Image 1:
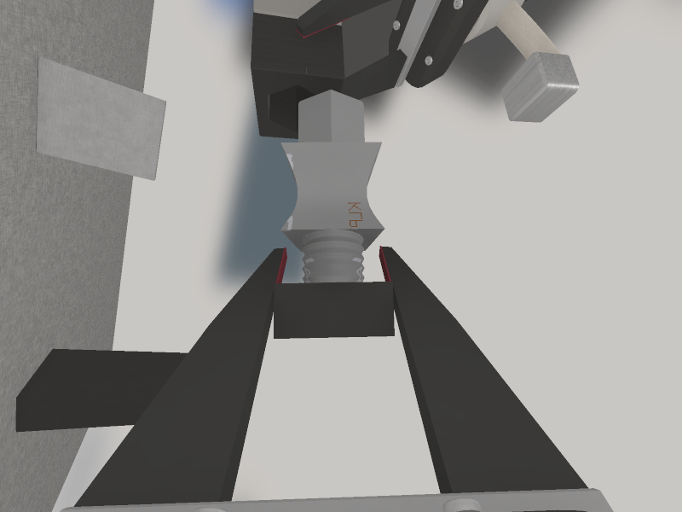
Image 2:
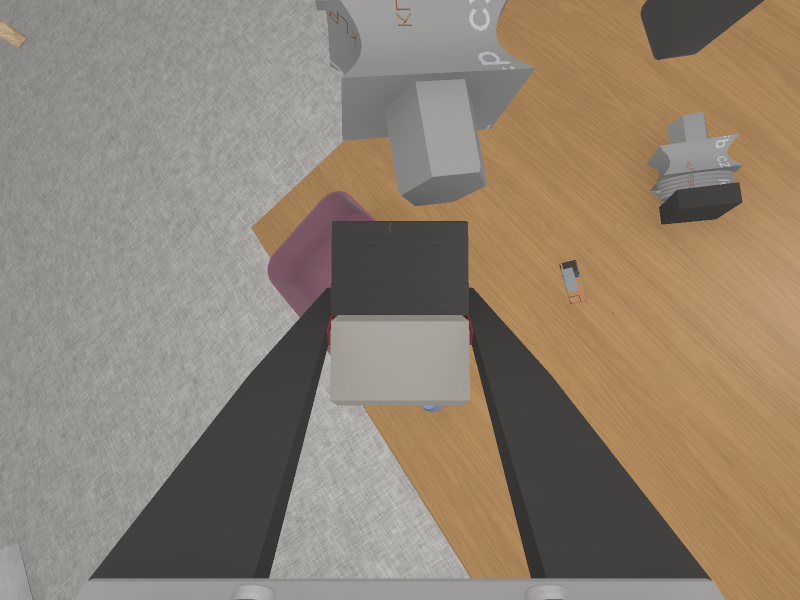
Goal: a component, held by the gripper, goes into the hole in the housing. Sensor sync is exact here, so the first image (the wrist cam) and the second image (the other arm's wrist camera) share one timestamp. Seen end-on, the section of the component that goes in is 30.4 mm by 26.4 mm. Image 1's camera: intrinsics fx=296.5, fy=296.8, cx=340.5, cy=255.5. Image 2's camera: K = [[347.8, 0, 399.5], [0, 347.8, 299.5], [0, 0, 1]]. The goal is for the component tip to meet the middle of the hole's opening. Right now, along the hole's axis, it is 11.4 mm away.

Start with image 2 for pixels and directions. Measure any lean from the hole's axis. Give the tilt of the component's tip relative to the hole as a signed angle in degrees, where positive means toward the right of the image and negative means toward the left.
+9°
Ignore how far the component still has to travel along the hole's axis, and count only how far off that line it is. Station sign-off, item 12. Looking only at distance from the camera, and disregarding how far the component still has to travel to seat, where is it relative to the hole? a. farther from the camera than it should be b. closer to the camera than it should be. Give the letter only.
b
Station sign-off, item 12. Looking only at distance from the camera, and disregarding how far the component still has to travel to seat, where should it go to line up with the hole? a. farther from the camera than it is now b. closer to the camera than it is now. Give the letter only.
a
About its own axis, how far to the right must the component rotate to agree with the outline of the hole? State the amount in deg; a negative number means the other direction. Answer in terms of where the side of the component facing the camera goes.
-9
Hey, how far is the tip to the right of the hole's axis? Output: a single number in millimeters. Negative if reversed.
15.3
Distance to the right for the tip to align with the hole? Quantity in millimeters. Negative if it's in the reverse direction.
-15.3
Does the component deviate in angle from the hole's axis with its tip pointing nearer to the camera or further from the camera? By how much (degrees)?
further, 1 deg
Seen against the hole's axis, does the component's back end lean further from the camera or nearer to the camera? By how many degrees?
nearer, 1 deg
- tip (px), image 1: [331, 111]
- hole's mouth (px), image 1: [297, 111]
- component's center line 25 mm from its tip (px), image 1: [332, 168]
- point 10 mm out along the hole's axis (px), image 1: [297, 128]
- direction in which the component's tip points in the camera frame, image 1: [-0.02, -0.99, 0.10]
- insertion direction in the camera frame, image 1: [-0.04, -0.96, 0.26]
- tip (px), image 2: [444, 190]
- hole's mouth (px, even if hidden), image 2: [399, 235]
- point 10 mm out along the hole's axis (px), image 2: [399, 208]
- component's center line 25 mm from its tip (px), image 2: [431, 117]
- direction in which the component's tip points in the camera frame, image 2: [0.17, 0.99, -0.05]
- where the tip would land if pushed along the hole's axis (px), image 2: [444, 225]
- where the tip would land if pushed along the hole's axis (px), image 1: [330, 89]
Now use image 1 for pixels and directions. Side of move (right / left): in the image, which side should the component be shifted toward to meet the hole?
Left
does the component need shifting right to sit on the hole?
no
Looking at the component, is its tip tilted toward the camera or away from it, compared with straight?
toward
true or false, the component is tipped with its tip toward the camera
true
